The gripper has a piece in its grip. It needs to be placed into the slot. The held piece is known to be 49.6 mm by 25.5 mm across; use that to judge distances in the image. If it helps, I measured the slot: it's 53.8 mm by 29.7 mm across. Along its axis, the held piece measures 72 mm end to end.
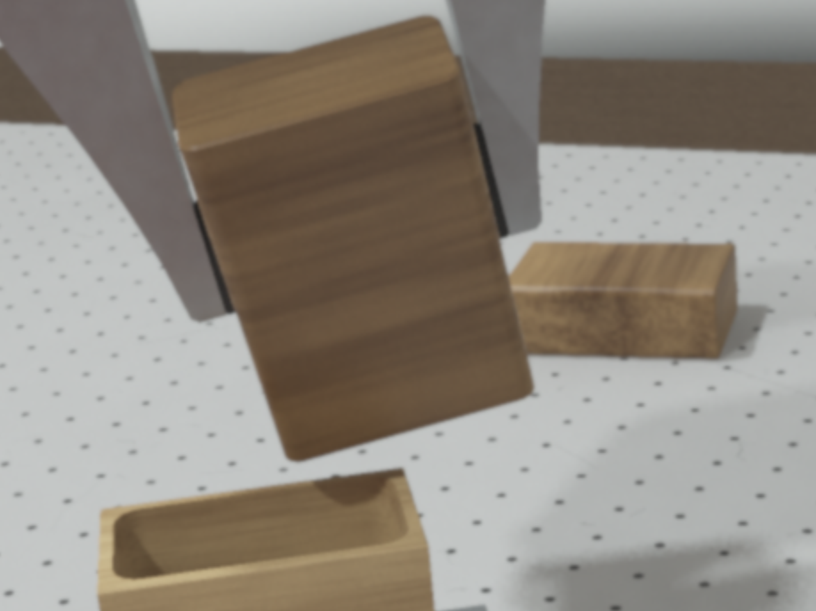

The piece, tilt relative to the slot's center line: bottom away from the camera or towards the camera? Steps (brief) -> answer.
If it were straight, the piece would be seen about 68° from end-on
It's seen about 52° from end-on
Its tail end leans 68 - 52 = 16° towards the camera, so its bottom points away from the camera
Answer: away
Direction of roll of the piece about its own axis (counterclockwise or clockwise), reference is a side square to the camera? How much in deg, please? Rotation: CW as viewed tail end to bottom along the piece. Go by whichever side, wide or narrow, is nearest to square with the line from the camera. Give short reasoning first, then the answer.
Across its bottom, its midline runs from (283, 427) to (522, 359)
Square to the camera, that would run from (283, 428) to (521, 358)
So it's rolled about 1° clockwise
Answer: clockwise, 1 degree
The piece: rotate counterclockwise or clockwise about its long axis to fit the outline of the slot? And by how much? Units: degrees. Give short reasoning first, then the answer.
Across its bottom, its midline runs from (283, 427) to (522, 359)
Matched to the slot, that would run from (283, 428) to (521, 358)
So it's rolled about 1° clockwise
Answer: counterclockwise, 1 degree
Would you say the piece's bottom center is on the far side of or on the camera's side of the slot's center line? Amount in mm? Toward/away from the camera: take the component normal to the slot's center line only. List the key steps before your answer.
Bottom at (402, 393), slot at (258, 525)
Gap along the axis ≈ 14.2 mm
Pushed straight in, it lands at (409, 459)
Its miss has a component of 47.9 px away from the camera
Scale that way ≈ 2.21 px/mm
Offset = 47.9 / 2.21 = 21.7 mm
Answer: far side, 21.7 mm
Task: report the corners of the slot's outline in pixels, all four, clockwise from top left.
(113, 512), (392, 473), (412, 540), (111, 583)
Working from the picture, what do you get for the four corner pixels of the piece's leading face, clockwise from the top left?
(276, 390), (509, 324), (535, 396), (289, 465)
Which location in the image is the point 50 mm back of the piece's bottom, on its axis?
(341, 182)
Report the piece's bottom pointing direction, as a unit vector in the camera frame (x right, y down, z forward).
[0.20, 0.80, 0.57]
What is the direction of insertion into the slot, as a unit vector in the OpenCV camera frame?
[0.08, 0.94, 0.32]
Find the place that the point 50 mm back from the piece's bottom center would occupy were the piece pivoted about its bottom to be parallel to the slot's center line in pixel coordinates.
(379, 146)
